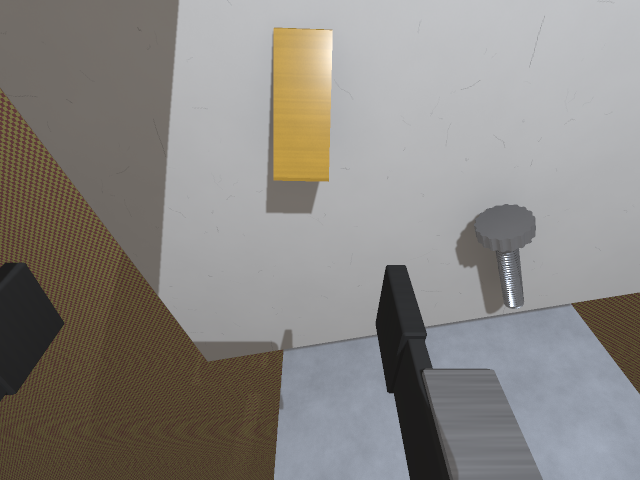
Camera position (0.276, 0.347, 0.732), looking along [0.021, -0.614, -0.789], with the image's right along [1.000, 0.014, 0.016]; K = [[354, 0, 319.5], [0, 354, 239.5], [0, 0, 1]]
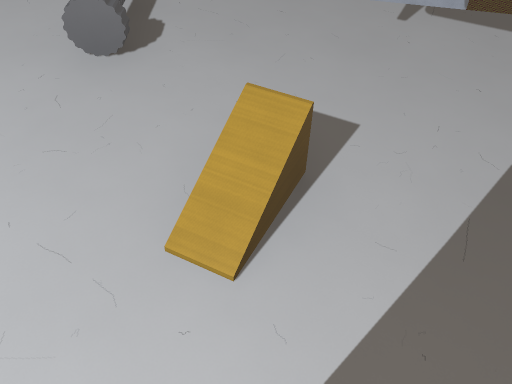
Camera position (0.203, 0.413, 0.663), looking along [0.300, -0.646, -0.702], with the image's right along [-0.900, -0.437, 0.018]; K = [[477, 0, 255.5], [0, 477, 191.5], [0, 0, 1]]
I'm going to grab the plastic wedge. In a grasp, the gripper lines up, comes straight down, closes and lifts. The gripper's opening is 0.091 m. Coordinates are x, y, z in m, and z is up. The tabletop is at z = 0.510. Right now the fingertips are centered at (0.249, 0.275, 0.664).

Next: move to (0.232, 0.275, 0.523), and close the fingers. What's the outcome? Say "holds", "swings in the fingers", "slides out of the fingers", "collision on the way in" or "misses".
collision on the way in
